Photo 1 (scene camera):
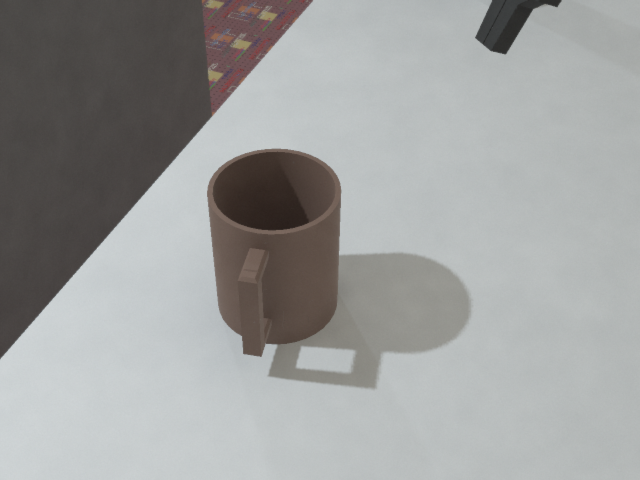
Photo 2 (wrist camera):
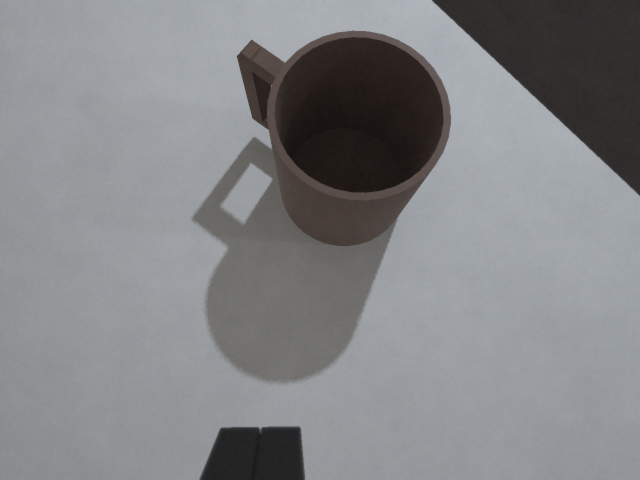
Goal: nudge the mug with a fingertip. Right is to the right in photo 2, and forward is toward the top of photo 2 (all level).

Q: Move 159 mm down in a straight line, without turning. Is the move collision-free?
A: Yes
